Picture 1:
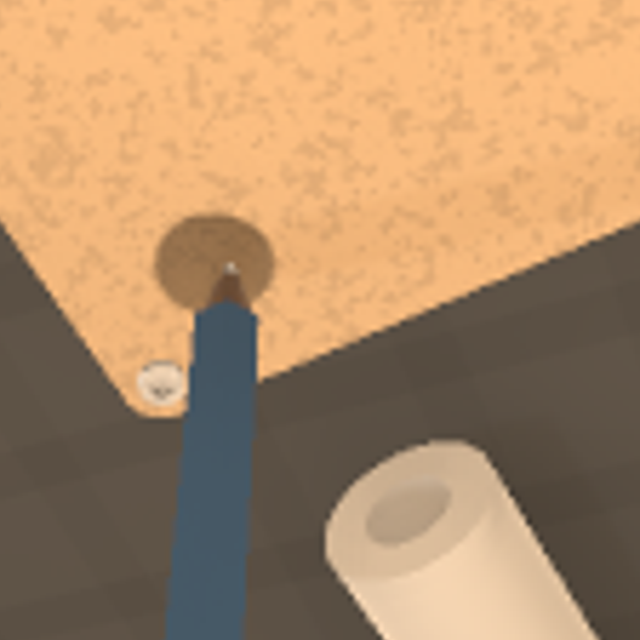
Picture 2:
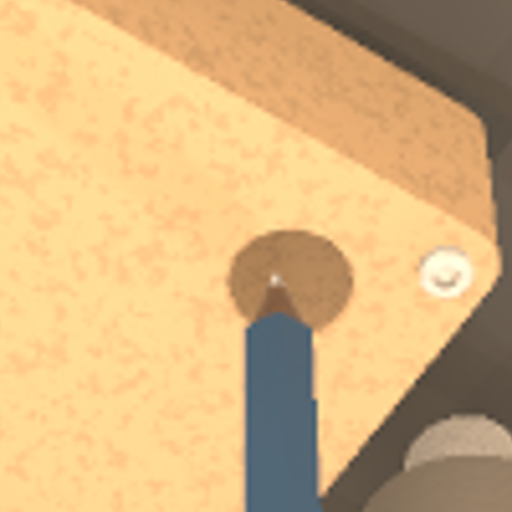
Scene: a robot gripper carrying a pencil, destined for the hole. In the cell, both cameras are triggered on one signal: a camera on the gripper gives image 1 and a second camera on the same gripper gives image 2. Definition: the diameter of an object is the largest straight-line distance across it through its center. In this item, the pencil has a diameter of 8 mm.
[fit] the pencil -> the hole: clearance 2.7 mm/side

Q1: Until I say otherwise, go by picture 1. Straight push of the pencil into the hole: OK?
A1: Yes. It's lined up and straight, so guide it straight in.
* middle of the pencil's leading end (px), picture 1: (230, 264)
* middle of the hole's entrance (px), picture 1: (214, 268)
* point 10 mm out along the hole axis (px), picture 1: (211, 318)
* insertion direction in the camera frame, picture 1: [0.05, -0.69, 0.72]
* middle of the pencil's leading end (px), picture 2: (276, 276)
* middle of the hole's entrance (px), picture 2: (290, 286)
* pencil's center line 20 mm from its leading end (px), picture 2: (279, 388)
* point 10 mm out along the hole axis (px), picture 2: (288, 340)
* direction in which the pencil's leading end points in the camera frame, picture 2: [-0.03, -0.68, 0.73]
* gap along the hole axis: 0.2 mm
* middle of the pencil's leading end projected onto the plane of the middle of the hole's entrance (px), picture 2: (276, 276)
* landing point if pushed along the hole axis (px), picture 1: (230, 263)
